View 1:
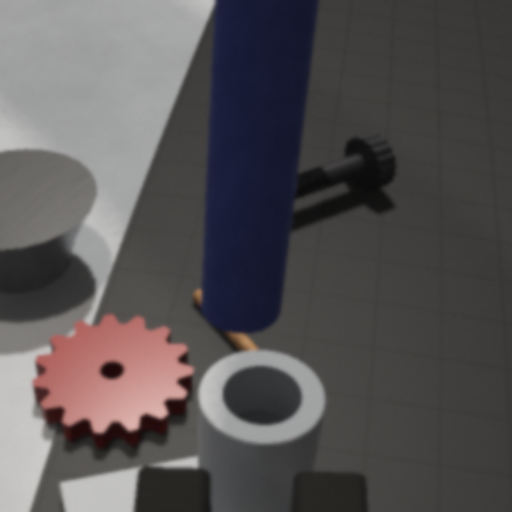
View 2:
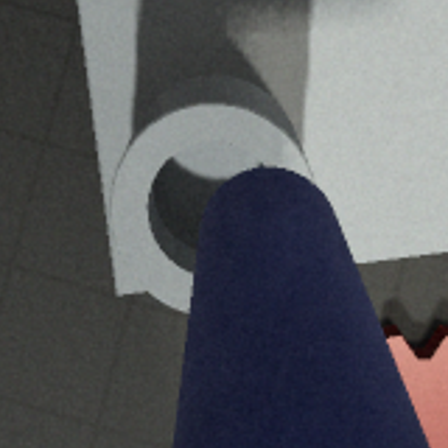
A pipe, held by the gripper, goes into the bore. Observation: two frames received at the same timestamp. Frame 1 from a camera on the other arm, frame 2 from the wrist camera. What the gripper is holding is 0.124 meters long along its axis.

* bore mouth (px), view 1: (262, 394)
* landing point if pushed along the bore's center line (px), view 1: (234, 403)
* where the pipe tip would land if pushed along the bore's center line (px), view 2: (261, 193)
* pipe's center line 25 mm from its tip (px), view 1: (248, 219)
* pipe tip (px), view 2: (269, 238)
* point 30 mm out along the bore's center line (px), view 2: (212, 250)
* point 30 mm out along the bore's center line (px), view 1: (270, 309)
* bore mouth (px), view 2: (213, 208)

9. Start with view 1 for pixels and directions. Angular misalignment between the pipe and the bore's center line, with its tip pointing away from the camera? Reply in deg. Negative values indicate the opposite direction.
0

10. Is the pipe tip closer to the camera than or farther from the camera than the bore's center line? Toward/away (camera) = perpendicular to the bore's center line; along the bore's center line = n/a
closer

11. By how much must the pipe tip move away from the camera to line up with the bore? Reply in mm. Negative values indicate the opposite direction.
3.7

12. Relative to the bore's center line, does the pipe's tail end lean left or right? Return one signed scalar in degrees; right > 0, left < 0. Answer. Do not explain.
0

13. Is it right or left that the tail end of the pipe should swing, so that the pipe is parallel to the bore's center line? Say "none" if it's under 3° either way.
none
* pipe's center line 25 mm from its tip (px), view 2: (275, 282)
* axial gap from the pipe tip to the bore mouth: 33.9 mm
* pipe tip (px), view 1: (241, 305)

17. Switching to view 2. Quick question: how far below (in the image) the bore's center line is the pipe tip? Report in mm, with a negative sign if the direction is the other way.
-2.4

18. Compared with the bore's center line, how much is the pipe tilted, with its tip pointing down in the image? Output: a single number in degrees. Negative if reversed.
0

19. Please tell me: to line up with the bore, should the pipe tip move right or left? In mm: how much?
7.4 mm left

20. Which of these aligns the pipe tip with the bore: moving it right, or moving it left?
left
